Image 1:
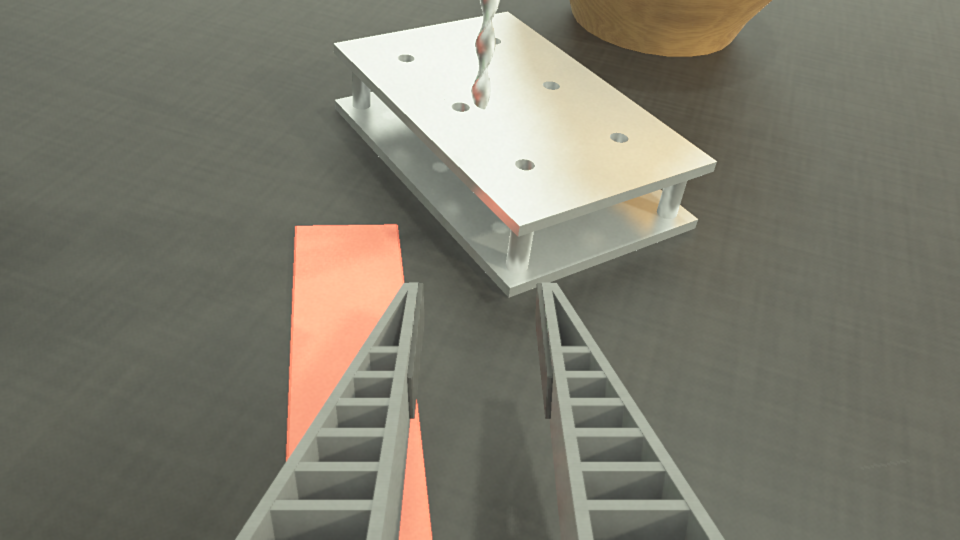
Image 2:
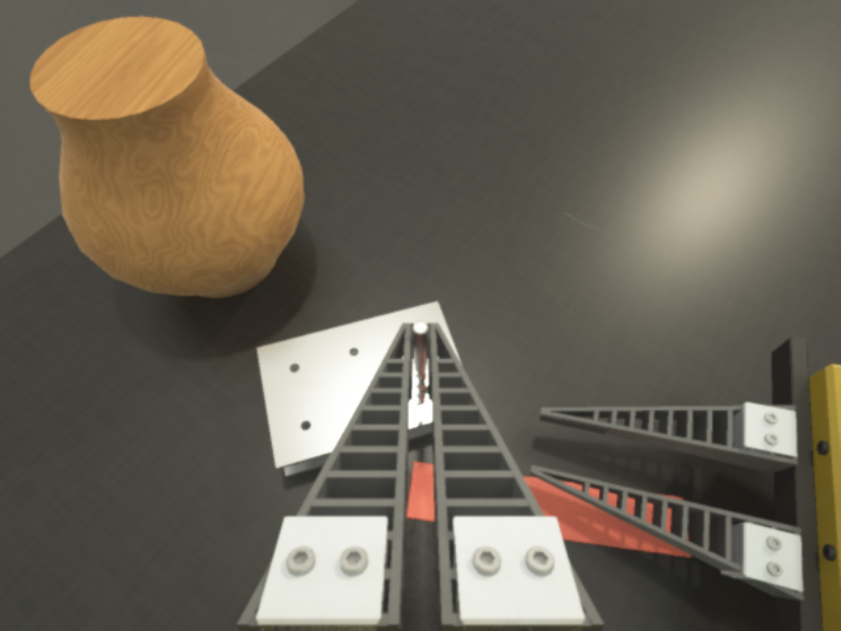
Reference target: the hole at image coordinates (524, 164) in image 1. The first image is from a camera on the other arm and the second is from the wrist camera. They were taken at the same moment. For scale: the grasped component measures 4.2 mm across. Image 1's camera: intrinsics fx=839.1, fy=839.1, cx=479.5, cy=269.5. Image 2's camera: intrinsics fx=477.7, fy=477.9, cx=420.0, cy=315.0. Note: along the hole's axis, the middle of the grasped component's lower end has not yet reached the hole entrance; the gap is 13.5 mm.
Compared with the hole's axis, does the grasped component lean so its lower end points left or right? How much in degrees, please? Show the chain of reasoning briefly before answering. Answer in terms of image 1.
Lower end at (479, 105)
20 mm back along its center line: (487, 14)
If it were straight, that would be at (488, 15)
The difference has a component of 1.0 px left
At about 5.04 px/mm, that's 1.0 / 5.04 = 0.2 mm
Its tail end leans asin(0.2 / 20) = 1° that way, so its lower end points right
Answer: Right, 1°

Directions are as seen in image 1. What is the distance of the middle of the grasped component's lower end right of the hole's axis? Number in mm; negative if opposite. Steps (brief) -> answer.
Lower end at (479, 105), hole at (524, 164)
Gap along the axis ≈ 13.5 mm
Pushed straight in, it lands at (474, 158)
Its miss has a component of 51.1 px left
Scale that way ≈ 4.46 px/mm
Offset = 51.1 / 4.46 = 11.5 mm
Answer: -11.5
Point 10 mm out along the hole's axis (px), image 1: (530, 126)
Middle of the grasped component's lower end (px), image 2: (420, 403)
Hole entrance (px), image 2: (428, 390)
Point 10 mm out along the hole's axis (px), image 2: (429, 381)
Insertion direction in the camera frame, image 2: [-0.02, 0.48, 0.88]
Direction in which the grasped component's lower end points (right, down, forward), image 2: [0.00, 0.48, 0.88]
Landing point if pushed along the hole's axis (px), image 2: (419, 413)

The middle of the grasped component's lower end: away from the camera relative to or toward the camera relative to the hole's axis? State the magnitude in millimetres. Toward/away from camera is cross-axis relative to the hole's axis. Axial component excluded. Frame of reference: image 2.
Toward, 11.0 mm

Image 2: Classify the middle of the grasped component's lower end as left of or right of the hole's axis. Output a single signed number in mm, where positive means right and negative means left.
-3.1

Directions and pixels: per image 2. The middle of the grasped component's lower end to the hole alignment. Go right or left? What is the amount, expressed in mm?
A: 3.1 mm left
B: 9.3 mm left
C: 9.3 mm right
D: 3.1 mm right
D
